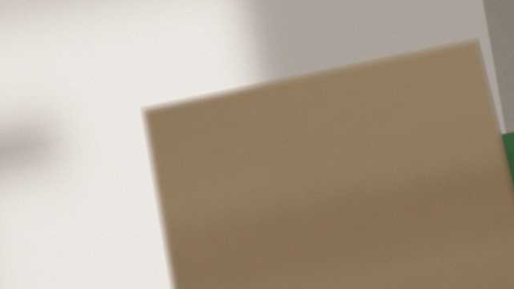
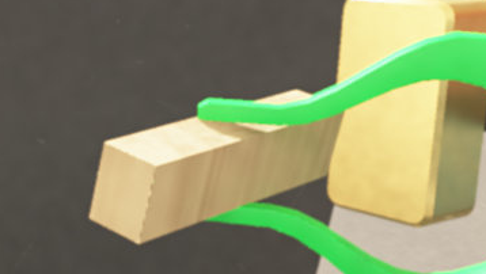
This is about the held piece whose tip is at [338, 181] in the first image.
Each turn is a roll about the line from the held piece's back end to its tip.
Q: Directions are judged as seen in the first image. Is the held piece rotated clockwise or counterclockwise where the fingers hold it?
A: counterclockwise
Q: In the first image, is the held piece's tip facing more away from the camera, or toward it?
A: away
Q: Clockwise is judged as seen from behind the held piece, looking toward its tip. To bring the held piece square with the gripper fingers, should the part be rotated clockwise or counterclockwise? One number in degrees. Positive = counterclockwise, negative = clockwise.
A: -9.7
